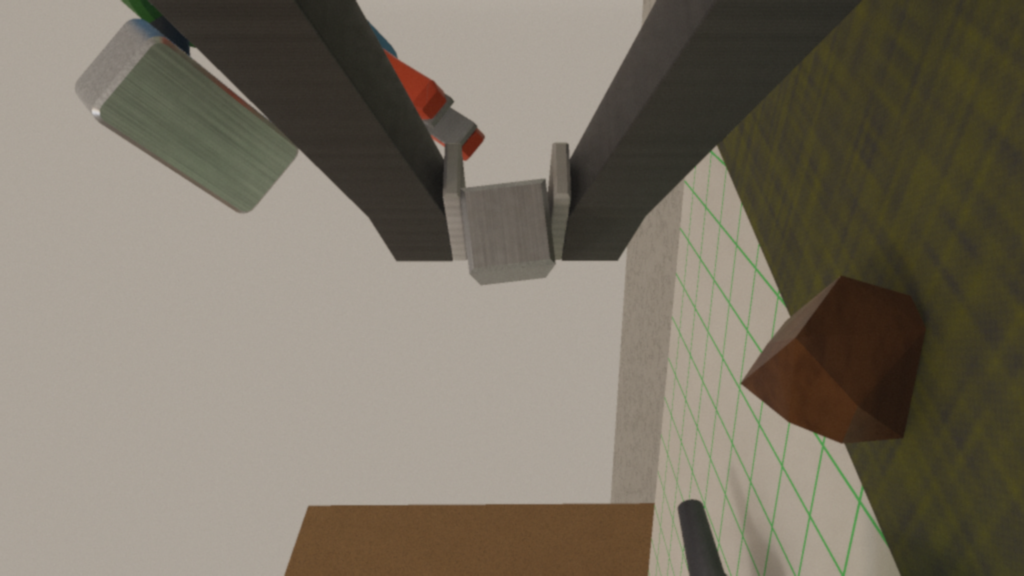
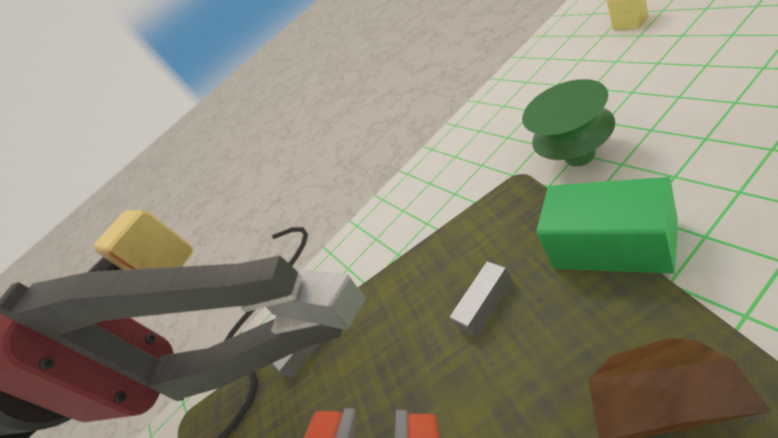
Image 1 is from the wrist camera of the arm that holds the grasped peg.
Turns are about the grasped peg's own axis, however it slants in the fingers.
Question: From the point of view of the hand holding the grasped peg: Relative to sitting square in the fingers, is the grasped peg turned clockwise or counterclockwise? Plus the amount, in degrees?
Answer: 6° counterclockwise
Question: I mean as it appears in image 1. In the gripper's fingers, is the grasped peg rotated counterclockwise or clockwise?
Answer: counterclockwise
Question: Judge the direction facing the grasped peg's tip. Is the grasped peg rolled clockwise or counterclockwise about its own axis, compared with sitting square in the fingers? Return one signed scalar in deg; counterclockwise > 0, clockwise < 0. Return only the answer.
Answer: -6
